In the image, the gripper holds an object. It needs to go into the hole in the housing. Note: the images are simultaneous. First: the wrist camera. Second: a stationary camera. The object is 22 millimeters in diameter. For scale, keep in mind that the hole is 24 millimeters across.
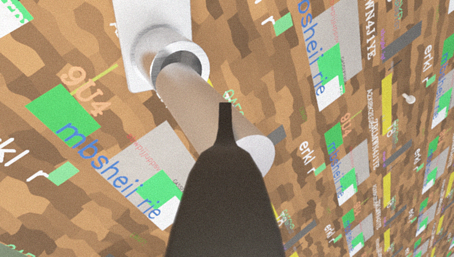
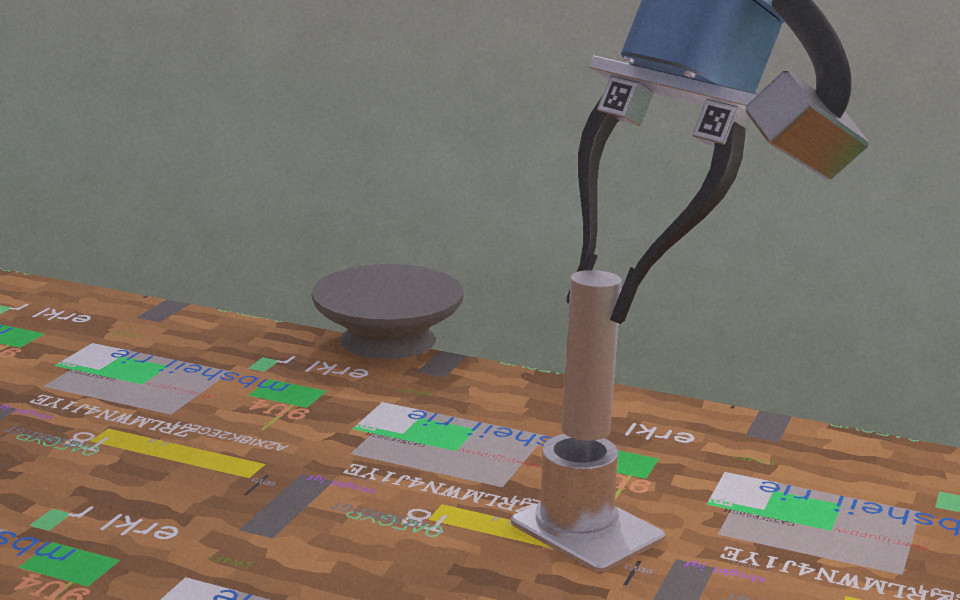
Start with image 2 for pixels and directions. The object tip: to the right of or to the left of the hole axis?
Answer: Right
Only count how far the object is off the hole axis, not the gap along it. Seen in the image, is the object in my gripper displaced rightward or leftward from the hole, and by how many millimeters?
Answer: Rightward, 2.0 mm
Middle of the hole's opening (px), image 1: [181, 72]
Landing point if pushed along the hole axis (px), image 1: [172, 78]
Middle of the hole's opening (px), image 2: [580, 449]
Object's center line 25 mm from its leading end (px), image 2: [589, 378]
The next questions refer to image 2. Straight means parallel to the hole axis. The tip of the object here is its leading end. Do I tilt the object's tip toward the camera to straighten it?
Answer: No.
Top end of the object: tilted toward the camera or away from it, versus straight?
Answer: Away
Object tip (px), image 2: [585, 430]
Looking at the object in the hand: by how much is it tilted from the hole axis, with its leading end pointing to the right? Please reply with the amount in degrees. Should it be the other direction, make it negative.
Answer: -1
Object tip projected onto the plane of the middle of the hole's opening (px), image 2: [584, 444]
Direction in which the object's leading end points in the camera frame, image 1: [-0.44, -0.48, 0.76]
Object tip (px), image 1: [176, 83]
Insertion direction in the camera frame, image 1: [-0.48, -0.46, 0.74]
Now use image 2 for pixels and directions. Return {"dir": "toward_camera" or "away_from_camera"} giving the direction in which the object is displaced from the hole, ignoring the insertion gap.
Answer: {"dir": "away_from_camera"}
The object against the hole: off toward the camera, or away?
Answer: away
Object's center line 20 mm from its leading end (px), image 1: [190, 99]
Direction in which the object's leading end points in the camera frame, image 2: [-0.04, 0.94, 0.34]
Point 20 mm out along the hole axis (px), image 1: [197, 85]
